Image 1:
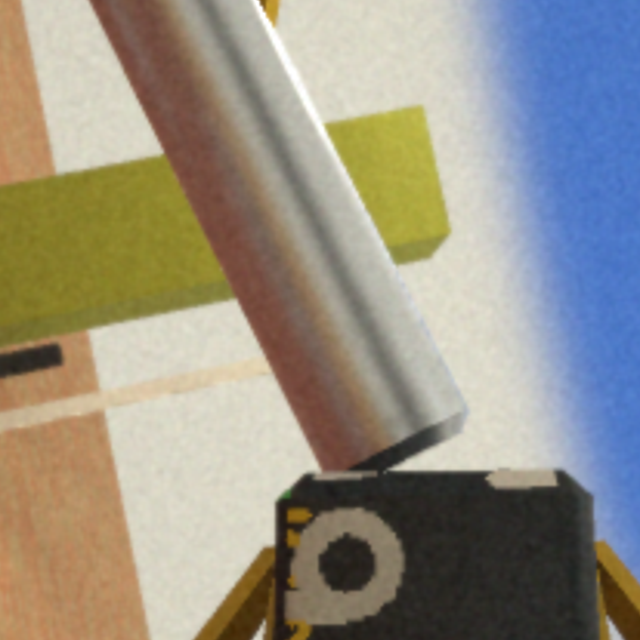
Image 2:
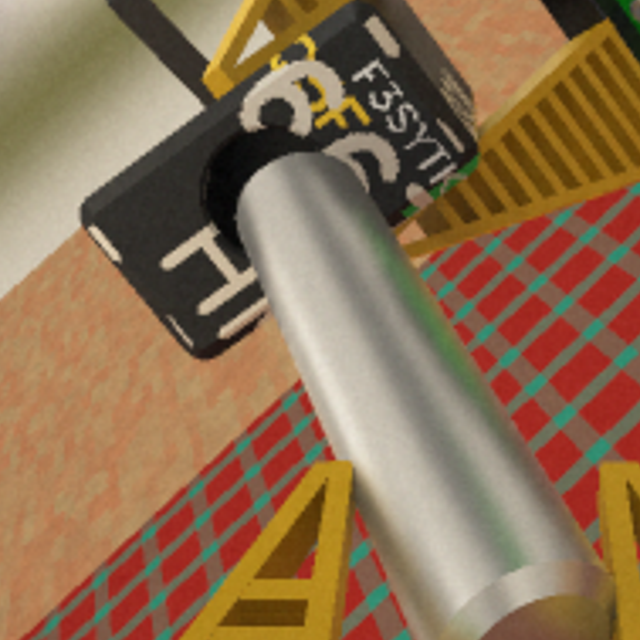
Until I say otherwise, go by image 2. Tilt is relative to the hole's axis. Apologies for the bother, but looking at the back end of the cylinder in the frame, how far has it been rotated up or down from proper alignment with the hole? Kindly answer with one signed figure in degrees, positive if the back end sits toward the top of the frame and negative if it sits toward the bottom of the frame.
-17°
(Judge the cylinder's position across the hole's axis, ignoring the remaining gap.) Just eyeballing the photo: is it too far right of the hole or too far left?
It's too far right.
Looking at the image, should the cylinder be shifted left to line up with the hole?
Yes
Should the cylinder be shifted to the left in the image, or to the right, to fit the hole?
It should be shifted to the left.
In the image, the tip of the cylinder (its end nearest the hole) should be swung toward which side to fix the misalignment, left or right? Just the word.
right
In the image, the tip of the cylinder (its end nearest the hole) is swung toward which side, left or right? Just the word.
left
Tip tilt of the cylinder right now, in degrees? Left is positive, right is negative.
+20°
